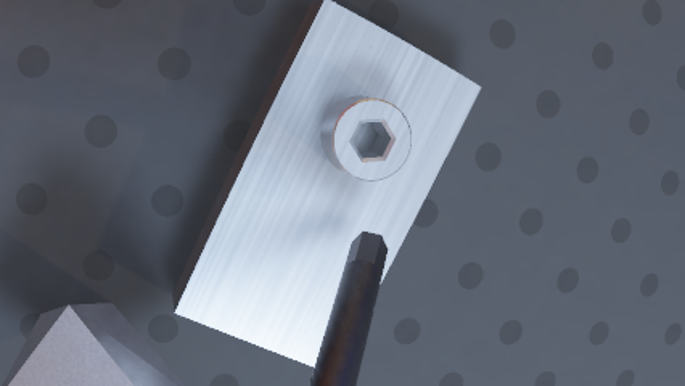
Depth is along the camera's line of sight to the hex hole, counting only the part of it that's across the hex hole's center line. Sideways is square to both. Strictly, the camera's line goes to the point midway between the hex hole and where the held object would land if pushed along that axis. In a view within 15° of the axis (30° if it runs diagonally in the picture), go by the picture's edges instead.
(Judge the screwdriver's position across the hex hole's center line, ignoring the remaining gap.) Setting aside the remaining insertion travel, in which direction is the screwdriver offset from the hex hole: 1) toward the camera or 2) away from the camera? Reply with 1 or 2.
2
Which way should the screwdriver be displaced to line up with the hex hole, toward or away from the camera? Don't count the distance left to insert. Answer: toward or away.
toward
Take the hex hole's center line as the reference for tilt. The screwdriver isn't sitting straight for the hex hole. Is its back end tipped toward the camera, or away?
Toward
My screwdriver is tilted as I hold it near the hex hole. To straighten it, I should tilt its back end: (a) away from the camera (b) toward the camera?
a
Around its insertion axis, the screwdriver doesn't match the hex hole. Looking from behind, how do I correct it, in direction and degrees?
Counter-clockwise by 8°
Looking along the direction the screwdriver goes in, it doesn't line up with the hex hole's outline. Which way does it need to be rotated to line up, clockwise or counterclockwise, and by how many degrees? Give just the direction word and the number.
counterclockwise 8
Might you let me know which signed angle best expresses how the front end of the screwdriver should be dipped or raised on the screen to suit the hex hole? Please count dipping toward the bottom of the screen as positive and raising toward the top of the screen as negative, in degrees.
+33°
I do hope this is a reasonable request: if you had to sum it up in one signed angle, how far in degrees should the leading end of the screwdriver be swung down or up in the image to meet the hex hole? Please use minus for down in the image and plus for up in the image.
-33°
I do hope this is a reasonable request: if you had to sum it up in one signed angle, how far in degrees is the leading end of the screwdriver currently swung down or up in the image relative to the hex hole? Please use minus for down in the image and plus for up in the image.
+33°
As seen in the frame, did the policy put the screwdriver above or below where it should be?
Below
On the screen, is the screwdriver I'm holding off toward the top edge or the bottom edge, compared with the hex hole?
bottom
